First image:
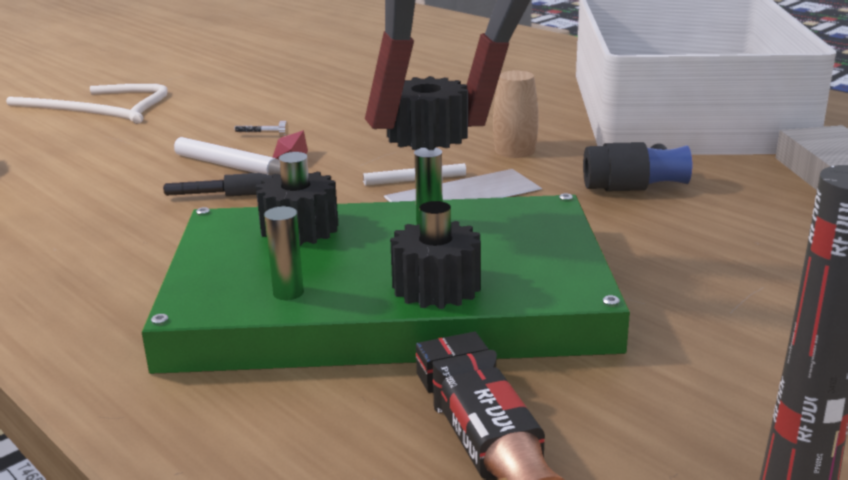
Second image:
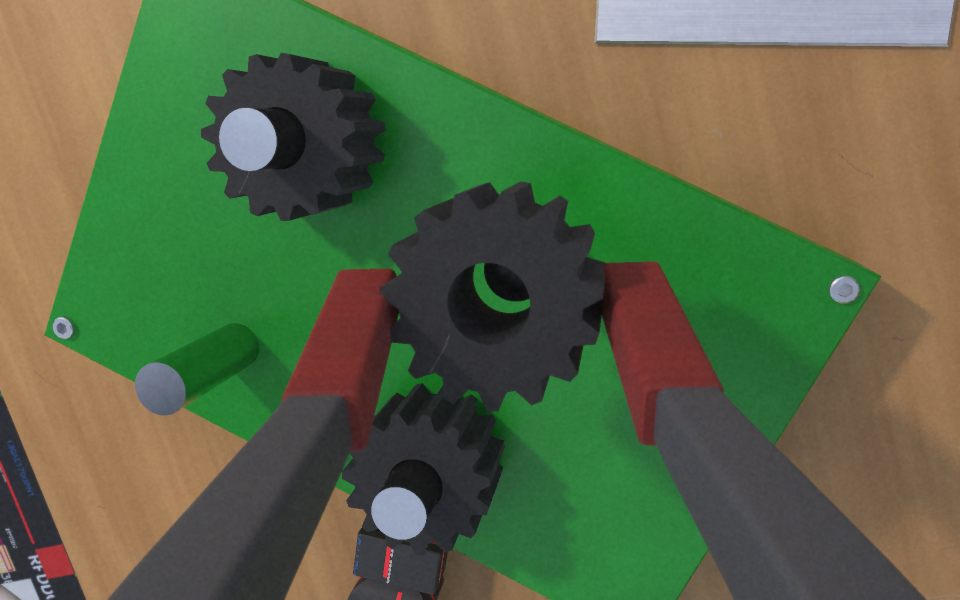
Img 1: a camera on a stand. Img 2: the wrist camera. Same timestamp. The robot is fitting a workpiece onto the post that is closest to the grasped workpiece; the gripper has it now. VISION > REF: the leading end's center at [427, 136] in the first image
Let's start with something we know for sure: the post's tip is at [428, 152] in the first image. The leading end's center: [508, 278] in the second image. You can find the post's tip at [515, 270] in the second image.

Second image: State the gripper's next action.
It's lined up and straight, so push it straight on.
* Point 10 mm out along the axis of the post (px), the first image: [427, 128]
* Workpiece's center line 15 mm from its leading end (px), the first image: [426, 100]
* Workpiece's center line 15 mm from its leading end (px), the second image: [493, 297]
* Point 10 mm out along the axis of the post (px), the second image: [506, 281]
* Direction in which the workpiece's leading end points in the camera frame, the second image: [0.18, -0.22, 0.96]
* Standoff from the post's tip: 6.9 mm
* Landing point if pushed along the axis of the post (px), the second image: [514, 270]
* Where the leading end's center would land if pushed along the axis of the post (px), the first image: [427, 152]
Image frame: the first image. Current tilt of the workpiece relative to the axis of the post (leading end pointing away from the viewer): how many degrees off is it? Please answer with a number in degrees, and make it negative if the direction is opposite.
0
